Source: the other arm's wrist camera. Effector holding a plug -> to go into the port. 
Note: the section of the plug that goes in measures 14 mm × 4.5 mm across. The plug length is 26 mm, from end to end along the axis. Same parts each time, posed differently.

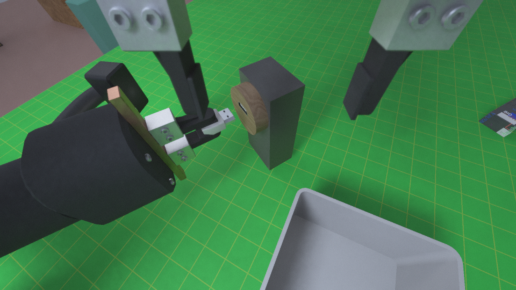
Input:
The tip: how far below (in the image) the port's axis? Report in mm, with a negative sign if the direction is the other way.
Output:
0.0
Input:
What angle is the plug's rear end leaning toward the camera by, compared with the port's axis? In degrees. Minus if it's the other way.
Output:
0.4
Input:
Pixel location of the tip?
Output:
[231, 113]
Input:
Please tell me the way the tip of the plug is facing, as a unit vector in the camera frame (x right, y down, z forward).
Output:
[0.85, -0.46, 0.27]

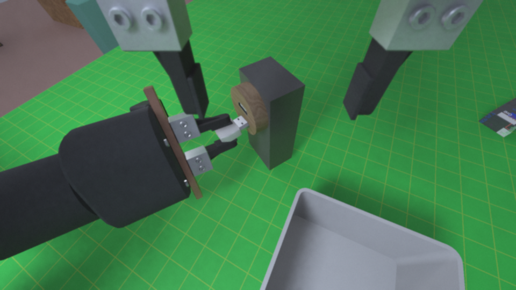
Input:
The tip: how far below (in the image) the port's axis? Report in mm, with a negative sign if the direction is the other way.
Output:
9.9
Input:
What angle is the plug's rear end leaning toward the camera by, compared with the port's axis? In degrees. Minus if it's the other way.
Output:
-1.2
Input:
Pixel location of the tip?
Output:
[245, 120]
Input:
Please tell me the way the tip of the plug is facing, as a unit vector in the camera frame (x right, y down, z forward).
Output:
[0.81, -0.54, 0.23]

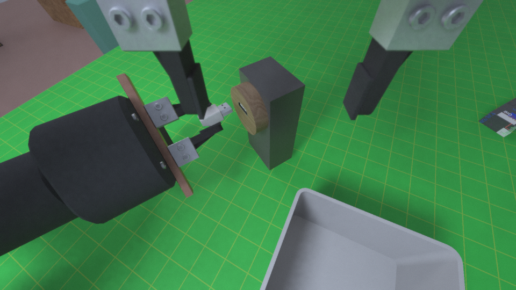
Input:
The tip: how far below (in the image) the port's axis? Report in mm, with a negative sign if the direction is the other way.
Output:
-5.8
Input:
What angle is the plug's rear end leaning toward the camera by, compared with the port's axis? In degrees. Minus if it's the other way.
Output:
-3.6
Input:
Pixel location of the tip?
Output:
[229, 106]
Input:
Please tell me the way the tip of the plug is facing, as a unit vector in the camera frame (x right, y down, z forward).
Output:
[0.85, -0.49, 0.19]

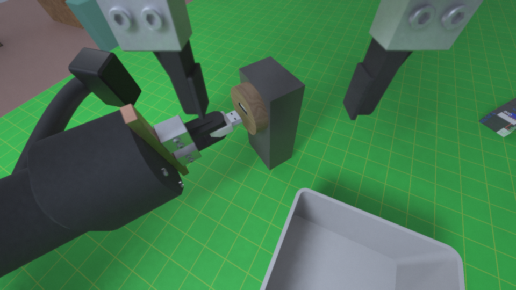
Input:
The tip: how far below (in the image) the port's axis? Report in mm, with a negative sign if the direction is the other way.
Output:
4.2
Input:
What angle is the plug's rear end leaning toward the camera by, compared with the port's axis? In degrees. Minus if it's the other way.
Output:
0.0
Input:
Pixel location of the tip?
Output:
[238, 115]
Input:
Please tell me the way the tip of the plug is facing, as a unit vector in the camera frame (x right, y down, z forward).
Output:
[0.85, -0.45, 0.26]

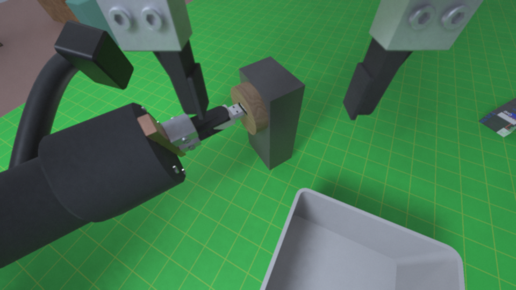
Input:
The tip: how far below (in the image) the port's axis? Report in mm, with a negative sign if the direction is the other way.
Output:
0.0
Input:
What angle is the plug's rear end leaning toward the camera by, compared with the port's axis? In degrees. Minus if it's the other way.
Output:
0.1
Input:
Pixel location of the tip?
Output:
[240, 109]
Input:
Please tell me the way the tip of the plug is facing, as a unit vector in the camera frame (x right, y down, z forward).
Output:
[0.85, -0.45, 0.27]

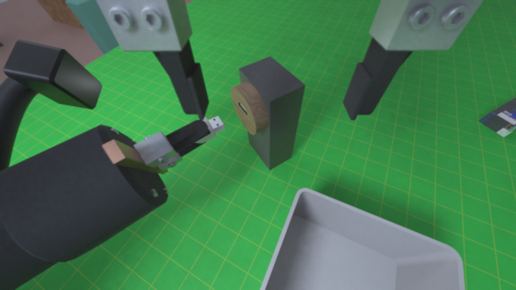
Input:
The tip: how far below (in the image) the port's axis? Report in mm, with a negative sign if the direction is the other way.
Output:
2.8
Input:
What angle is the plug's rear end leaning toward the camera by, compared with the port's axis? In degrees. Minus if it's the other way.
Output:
1.7
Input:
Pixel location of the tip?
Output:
[221, 121]
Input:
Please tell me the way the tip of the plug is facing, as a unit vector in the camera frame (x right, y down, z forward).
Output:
[0.85, -0.43, 0.30]

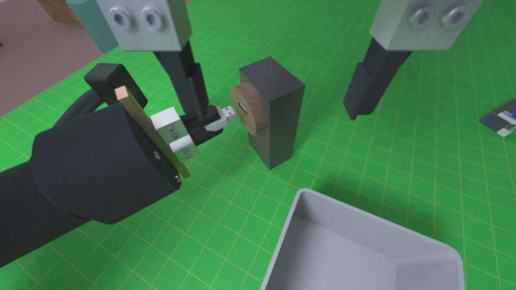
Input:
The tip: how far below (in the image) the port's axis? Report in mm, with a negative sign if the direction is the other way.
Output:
-0.8
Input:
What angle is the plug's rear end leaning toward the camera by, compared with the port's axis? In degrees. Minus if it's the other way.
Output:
-1.4
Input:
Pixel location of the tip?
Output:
[233, 111]
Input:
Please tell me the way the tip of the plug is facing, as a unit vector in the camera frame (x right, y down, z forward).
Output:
[0.87, -0.43, 0.25]

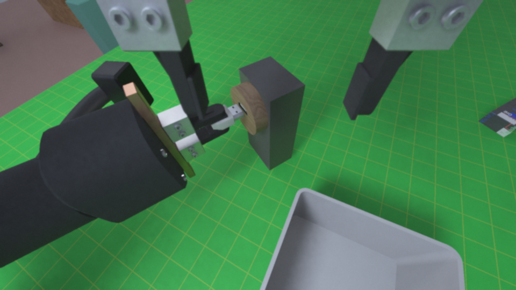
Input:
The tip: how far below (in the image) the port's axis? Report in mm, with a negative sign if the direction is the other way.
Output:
0.0
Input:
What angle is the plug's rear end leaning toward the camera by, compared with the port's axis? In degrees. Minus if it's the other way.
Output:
0.0
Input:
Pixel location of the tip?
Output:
[239, 109]
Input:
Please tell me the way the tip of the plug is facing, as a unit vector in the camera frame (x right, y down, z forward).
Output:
[0.85, -0.45, 0.26]
